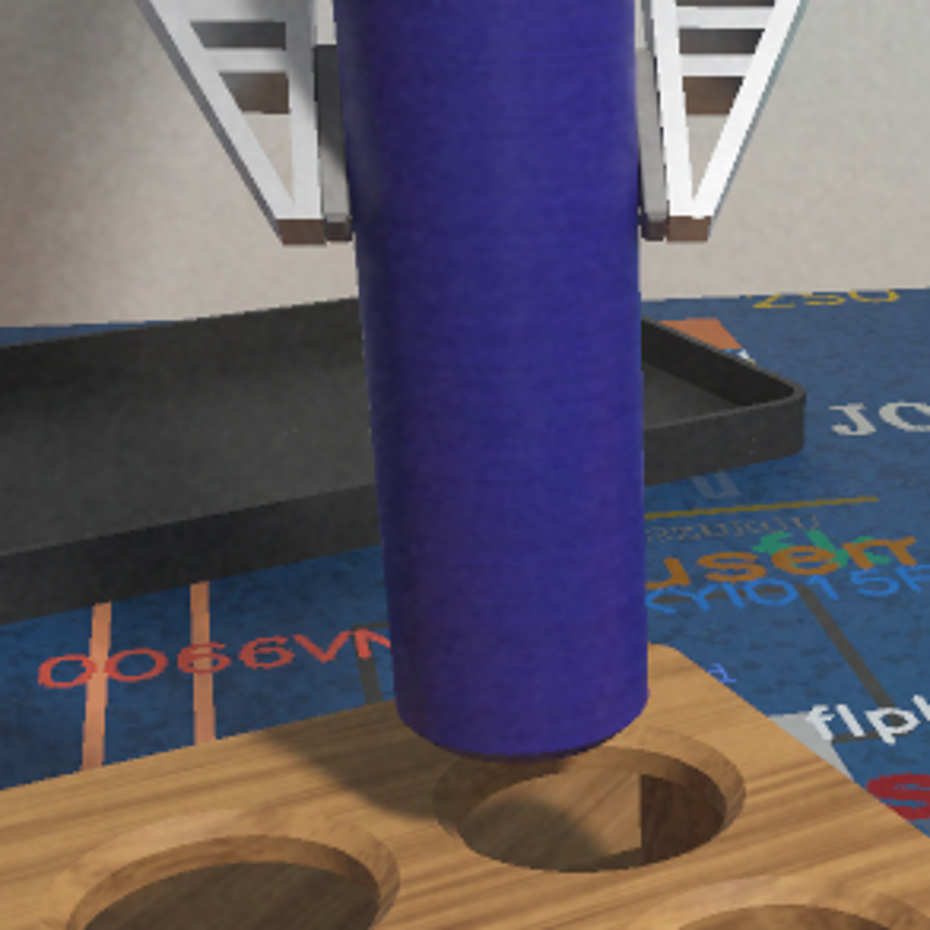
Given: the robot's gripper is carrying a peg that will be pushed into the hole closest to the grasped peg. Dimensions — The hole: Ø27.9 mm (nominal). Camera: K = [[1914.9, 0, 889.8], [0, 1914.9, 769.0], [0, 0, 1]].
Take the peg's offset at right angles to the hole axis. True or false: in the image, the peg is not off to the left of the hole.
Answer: False
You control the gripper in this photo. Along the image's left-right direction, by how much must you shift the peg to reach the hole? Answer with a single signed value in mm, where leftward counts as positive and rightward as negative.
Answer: -6.2 mm
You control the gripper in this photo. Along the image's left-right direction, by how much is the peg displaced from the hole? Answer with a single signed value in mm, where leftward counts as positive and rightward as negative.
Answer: +6.2 mm
